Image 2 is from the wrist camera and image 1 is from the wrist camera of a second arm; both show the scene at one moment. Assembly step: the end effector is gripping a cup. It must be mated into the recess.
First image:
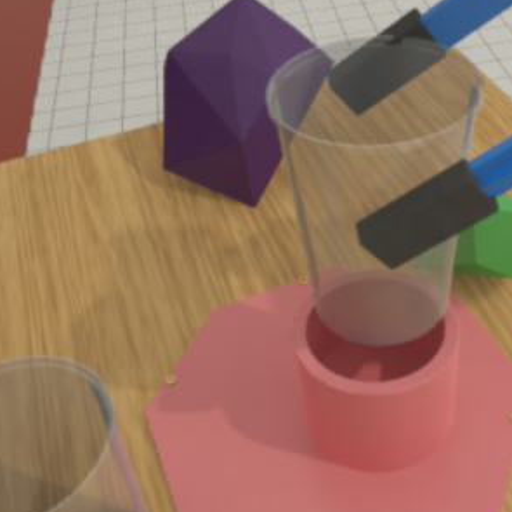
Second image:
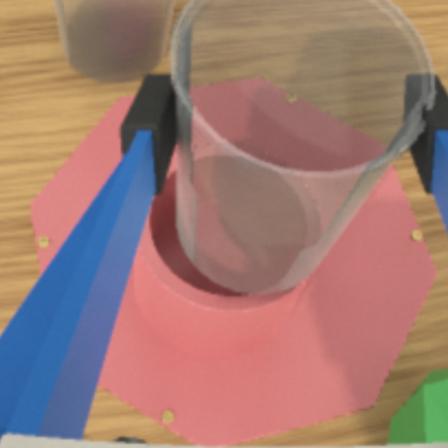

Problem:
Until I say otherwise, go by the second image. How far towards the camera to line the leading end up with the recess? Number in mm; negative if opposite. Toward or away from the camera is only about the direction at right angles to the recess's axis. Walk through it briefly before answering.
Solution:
The second image: leading end at (254, 222), recess at (229, 222)
The first image: leading end at (381, 295), recess at (374, 327)
Let g be the gap along the axis, d the offset away from the second image's camera, and s the offset to the right in the second image
s ≈ 7.2 mm
In the second image it looks 1.6 mm out along the axis: 0.46 g + 0.89 d - 0.03 s = 1.6
In the first image it looks 10.6 mm out along the axis: 0.68 g + 0.06 d + 0.73 s = 10.6
Solving: g = 8.0 mm, d = -2.1 mm
=> -2.1
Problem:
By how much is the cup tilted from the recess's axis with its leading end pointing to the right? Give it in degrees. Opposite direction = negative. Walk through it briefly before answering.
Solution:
Leading end at (254, 222)
50 mm back along its center line: (283, 130)
If it were straight, that would be at (281, 130)
The difference has a component of 1.6 px to the right
At about 4.14 px/mm, that's 1.6 / 4.14 = 0.4 mm
Its rear end leans asin(0.4 / 50) = 0° that way
=> 0
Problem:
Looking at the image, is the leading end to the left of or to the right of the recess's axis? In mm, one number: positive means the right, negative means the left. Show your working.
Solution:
Leading end at (254, 222), recess at (229, 222)
Gap along the axis ≈ 8.0 mm
Pushed straight in, it lands at (250, 234)
Its miss has a component of 23.8 px to the right
Scale that way ≈ 3.3 px/mm
Offset = 23.8 / 3.3 = 7.2 mm
=> 7.2
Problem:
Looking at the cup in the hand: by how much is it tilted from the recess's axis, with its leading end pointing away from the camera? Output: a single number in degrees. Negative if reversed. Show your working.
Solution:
Leading end at (254, 222)
50 mm back along its center line: (283, 130)
If it were straight, that would be at (281, 130)
The difference has a component of 0.4 px further from the camera
At about 3.41 px/mm, that's 0.4 / 3.41 = 0.1 mm
Its rear end leans asin(0.1 / 50) = 0° that way
=> 0
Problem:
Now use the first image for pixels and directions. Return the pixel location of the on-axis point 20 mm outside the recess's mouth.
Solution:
(373, 285)
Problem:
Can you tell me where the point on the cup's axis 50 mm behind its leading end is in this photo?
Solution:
(377, 174)
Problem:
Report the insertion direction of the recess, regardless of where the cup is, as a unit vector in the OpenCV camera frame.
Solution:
[0.06, 0.68, 0.73]
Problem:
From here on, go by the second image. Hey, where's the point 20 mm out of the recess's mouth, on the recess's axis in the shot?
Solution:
(236, 191)
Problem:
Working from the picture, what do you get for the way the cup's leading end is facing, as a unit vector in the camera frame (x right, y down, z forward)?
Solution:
[-0.17, 0.59, 0.79]
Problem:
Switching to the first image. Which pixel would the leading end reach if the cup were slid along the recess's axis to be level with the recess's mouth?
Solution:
(381, 311)
